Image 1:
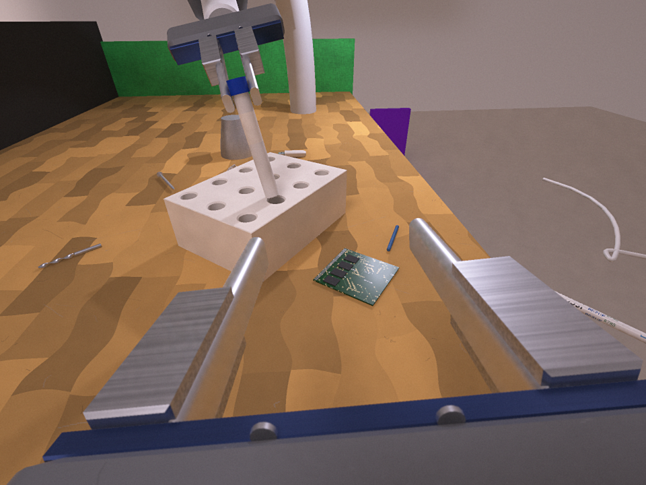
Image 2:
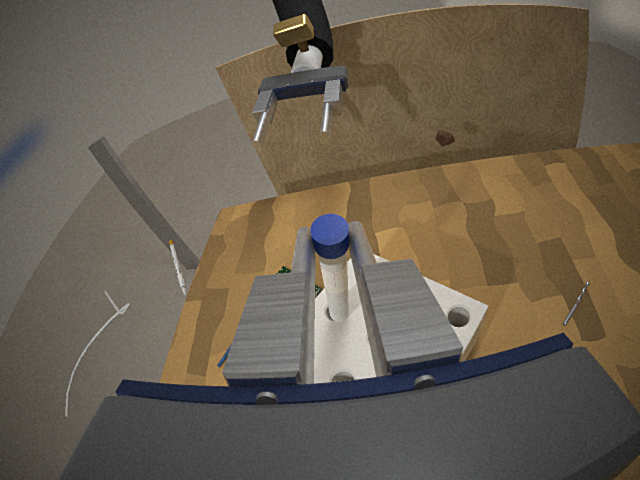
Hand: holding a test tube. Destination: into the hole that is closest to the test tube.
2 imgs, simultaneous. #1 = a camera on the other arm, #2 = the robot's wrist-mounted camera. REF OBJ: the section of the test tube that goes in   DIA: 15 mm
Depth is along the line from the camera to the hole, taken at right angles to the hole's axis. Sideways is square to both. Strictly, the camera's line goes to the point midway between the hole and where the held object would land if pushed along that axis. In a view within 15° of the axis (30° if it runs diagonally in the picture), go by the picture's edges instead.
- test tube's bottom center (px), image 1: [272, 196]
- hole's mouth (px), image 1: [276, 199]
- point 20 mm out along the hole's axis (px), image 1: [274, 181]
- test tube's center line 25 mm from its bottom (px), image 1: [265, 173]
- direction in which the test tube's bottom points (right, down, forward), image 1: [0.23, 0.87, 0.44]
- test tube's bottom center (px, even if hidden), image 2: [339, 313]
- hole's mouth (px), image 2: [335, 309]
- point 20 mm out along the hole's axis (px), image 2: [329, 297]
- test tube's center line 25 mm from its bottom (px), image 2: [338, 301]
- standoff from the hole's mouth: 1.9 mm
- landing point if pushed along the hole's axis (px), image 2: [340, 314]
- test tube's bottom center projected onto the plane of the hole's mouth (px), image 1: [272, 197]

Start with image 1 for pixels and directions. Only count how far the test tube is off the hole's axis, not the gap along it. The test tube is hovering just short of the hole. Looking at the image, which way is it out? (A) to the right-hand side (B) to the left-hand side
B

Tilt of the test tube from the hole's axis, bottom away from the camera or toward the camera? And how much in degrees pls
10 degrees toward

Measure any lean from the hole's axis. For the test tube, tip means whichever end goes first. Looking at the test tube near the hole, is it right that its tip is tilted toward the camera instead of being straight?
Yes

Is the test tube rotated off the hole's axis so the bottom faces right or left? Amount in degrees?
11 degrees right

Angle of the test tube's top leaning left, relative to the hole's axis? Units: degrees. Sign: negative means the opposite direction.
11

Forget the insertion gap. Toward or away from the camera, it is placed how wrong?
Too far away from the camera
